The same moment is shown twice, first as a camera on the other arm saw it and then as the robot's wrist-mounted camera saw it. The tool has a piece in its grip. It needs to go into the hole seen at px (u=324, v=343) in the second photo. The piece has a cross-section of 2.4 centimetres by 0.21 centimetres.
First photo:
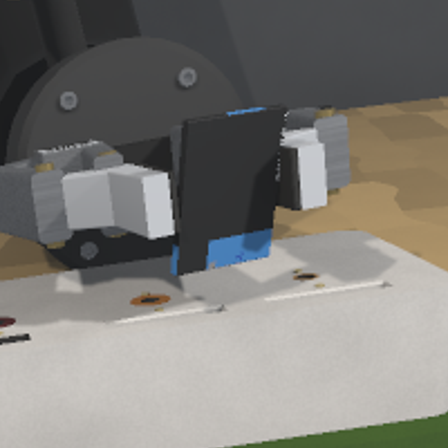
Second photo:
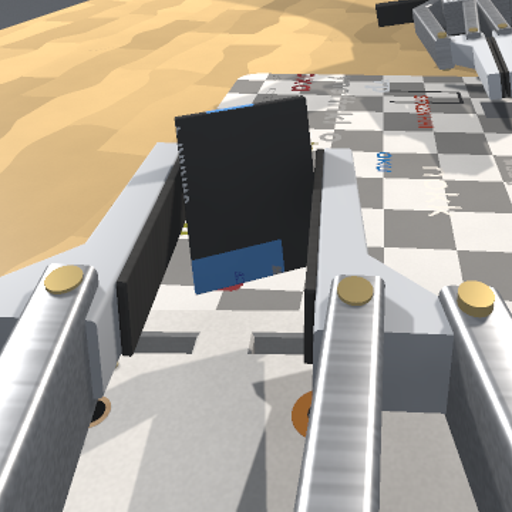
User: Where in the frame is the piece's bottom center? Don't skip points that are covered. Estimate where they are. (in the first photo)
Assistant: (220, 265)
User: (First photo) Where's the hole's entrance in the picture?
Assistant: (164, 316)
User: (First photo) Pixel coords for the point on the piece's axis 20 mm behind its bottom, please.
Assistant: (230, 172)
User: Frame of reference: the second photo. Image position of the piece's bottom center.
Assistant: (260, 276)
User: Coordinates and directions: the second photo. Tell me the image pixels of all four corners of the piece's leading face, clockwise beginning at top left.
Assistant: (194, 290), (320, 258), (323, 262), (195, 296)
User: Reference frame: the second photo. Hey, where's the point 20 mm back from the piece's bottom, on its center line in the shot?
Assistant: (248, 170)
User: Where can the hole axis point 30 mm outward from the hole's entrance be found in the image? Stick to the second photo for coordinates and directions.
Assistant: (321, 191)
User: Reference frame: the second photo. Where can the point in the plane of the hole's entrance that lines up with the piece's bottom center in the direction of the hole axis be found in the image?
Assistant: (262, 327)
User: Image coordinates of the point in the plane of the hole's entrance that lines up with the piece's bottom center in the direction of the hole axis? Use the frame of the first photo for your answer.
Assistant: (222, 313)
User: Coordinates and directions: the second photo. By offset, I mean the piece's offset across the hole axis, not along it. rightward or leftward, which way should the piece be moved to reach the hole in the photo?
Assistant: rightward
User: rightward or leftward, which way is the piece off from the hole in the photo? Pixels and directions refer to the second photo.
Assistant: leftward
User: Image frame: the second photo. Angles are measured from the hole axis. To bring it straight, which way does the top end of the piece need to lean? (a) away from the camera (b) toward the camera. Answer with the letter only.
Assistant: b
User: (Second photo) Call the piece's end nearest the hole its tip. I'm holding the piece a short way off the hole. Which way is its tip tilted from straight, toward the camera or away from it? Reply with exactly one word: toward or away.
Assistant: toward
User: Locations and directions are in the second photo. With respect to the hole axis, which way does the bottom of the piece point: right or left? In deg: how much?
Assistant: 5° right
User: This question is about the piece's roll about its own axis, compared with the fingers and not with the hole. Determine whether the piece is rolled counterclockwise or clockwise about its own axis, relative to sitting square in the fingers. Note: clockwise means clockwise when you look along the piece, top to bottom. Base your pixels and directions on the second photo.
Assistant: Counterclockwise
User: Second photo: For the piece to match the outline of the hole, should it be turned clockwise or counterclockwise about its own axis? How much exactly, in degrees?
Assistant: 20° clockwise
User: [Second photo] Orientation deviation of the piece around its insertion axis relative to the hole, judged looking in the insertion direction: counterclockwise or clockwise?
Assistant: counterclockwise
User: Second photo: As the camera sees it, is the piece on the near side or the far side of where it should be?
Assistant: the far side
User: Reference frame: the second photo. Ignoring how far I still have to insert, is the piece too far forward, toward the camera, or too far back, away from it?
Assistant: It's too far back.
